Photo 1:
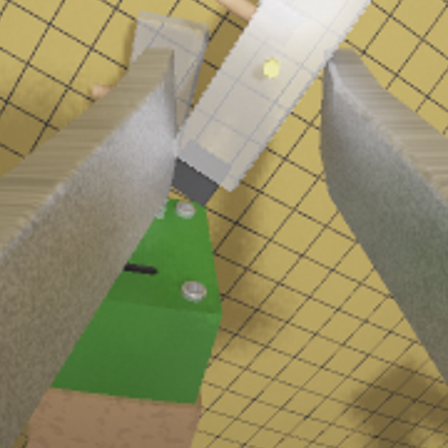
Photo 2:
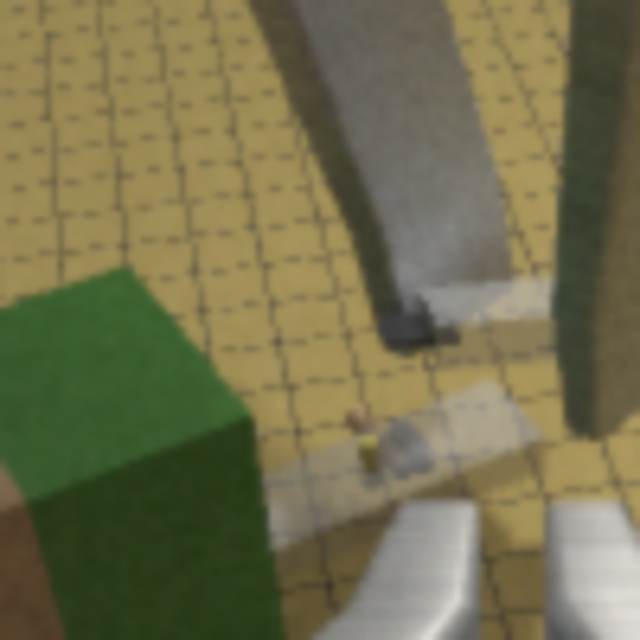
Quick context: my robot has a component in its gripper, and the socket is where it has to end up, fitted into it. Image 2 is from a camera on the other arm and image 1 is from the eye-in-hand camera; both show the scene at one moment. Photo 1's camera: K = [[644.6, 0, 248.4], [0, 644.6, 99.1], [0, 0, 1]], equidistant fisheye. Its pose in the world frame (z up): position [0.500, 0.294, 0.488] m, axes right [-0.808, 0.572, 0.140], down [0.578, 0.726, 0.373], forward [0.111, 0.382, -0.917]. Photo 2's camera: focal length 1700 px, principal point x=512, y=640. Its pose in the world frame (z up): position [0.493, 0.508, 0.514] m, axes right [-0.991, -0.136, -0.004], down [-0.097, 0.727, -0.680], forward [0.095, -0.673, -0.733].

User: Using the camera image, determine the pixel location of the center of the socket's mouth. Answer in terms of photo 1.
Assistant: x=133, y=267
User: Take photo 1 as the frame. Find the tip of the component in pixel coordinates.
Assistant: x=183, y=192
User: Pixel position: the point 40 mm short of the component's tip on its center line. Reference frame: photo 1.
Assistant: x=310, y=8
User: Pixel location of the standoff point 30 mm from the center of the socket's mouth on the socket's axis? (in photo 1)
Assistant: x=160, y=137
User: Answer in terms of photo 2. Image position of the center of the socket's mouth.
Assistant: x=198, y=408
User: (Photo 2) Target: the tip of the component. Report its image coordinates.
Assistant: x=380, y=333
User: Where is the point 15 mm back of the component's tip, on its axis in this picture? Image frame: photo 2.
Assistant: x=500, y=322
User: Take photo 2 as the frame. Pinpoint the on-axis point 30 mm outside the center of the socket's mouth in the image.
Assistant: x=411, y=327
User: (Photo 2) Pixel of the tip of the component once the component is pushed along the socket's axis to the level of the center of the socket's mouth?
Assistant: x=213, y=397
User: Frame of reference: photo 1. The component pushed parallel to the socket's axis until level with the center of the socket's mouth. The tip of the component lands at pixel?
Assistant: x=161, y=288
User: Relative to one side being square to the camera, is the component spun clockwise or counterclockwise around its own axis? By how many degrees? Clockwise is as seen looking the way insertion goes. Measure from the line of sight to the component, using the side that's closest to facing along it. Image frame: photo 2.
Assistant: Can't tell exactly from this view: somewhere between 2° clockwise and 38° counterclockwise. A closer look or another angle would help.
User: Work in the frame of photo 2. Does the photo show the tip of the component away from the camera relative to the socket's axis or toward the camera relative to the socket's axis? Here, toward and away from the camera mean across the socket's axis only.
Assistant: toward
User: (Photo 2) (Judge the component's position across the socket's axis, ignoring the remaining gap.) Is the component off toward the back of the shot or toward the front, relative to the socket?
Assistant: Toward the front
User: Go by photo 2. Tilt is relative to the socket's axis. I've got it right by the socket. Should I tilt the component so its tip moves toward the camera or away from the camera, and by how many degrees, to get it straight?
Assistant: Tip toward the camera, 14°
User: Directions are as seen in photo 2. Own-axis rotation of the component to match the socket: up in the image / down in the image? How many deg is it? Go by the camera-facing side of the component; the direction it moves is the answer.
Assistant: down, 16°
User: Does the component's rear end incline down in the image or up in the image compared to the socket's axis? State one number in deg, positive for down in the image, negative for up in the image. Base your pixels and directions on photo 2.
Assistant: 15
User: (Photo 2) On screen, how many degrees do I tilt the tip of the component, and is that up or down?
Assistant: 15°, down
